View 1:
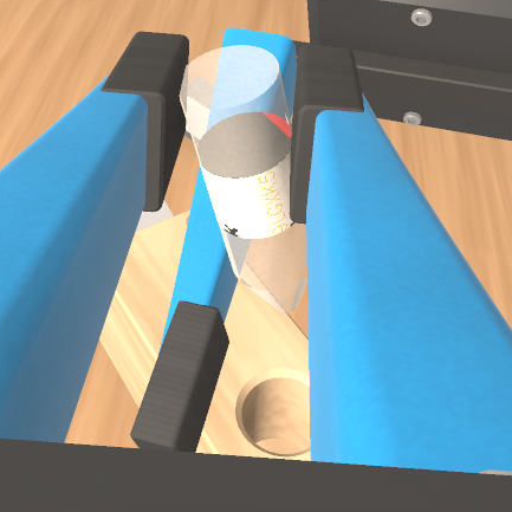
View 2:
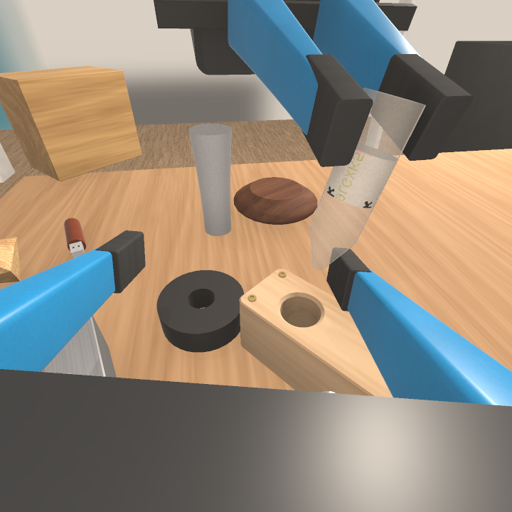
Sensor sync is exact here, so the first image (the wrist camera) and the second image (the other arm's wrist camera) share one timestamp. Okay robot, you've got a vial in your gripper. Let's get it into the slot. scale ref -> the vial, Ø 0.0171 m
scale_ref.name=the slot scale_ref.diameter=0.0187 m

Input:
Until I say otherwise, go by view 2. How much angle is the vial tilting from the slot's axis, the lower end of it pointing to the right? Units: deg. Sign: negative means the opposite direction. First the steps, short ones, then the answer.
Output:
Lower end at [317, 267]
50 mm back along its center line: [378, 131]
If it were straight, that would be at [343, 129]
The difference has a component of 36.5 px to the right
At about 3.66 px/mm, that's 36.5 / 3.66 = 10.0 mm
Its top leans asin(10.0 / 50) = 12° that way, so its lower end points to the left
=> -12
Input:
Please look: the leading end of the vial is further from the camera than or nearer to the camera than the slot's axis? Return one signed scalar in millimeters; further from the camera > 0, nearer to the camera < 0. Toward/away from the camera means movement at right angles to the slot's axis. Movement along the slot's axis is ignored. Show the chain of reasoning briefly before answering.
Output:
View 2: lower end at [317, 267], slot at [300, 309]
View 1: lower end at [287, 304], slot at [284, 410]
Let g be the gap along the axis, d the offset away from view 2's camera, and s the offset to the right in view 2
s ≈ 3.9 mm
In view 2 it looks 16.8 mm out along the axis: 0.68 g + 0.74 d - 0.02 s = 16.8
In view 1 it looks 20.2 mm out along the axis: 0.54 g - 0.78 d + 0.31 s = 20.2
Solving: g = 29.3 mm, d = -4.1 mm
=> -4.1
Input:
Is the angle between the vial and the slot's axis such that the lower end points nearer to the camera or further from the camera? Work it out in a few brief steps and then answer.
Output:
If it were straight, the vial would be seen about 51° from end-on
It's seen about 60° from end-on
Its top leans 60 - 51 = 9° further from the camera, so its lower end points nearer to the camera
=> nearer
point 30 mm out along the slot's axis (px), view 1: [295, 324]
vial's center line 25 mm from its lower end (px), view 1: [265, 221]
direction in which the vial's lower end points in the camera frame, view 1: [0.17, 0.78, 0.60]
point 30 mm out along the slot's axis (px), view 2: [309, 257]
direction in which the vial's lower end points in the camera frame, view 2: [-0.24, 0.81, 0.54]
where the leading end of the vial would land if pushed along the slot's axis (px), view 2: [308, 317]
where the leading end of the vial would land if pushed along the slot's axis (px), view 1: [277, 388]
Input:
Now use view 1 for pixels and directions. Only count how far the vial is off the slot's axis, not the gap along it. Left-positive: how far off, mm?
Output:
2.0 mm
